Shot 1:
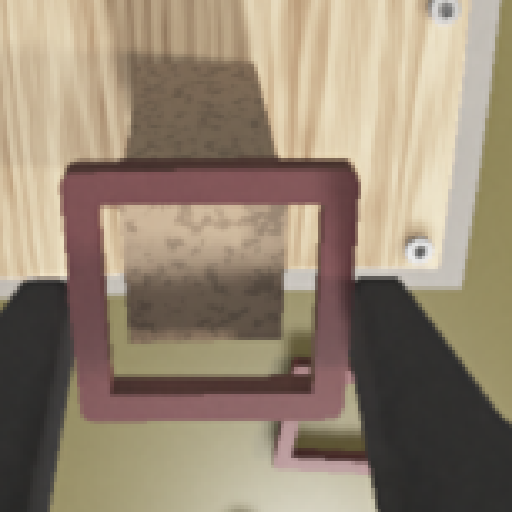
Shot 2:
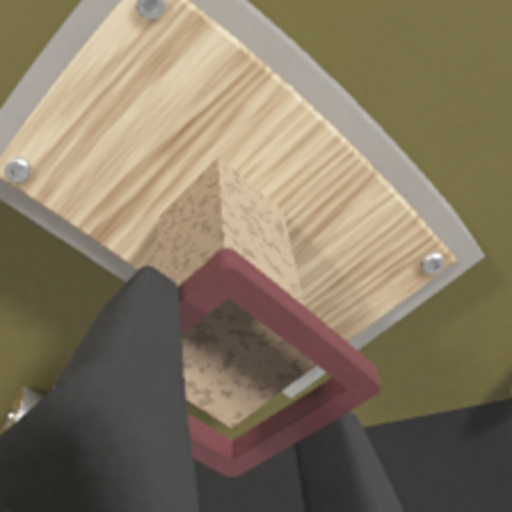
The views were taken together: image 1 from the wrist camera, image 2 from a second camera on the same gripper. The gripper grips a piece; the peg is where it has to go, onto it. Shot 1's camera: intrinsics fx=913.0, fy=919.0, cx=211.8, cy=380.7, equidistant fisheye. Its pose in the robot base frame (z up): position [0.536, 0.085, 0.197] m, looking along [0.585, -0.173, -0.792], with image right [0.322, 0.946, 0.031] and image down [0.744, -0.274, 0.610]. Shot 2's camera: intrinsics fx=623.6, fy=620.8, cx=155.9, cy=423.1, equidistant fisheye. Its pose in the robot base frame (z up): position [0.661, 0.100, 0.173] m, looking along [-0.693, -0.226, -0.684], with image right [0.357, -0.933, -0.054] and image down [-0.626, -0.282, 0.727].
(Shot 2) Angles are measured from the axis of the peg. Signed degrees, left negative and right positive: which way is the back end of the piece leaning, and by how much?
-1.8°

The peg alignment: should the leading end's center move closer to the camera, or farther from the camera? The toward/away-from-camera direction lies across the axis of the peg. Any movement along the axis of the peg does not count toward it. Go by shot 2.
farther

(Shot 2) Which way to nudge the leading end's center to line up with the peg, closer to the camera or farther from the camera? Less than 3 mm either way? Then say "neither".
neither

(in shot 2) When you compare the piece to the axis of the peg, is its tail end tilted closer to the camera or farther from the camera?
farther

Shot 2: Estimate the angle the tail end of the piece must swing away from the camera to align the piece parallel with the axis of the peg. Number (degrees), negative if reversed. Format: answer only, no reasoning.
-3.8

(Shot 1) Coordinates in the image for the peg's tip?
[204, 274]

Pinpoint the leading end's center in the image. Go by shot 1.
[210, 287]

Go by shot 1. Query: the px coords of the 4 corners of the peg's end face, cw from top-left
[119, 204], [287, 200], [282, 339], [129, 343]

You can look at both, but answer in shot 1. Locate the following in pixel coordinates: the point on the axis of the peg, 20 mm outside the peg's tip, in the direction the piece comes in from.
[208, 363]

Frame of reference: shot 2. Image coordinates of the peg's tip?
[229, 367]

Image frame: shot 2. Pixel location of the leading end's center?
[230, 369]

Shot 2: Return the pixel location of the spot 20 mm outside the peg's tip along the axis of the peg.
[233, 454]

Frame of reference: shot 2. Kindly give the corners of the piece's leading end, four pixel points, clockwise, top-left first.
[81, 372], [226, 242], [380, 369], [231, 459]

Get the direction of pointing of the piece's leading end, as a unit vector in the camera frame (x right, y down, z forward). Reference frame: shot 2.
[0.08, -0.77, 0.63]

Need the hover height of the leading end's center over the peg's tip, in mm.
1.8 mm

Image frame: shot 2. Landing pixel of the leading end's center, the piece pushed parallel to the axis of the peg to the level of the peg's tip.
[230, 362]

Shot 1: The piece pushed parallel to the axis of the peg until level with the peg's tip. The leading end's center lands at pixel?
[210, 280]
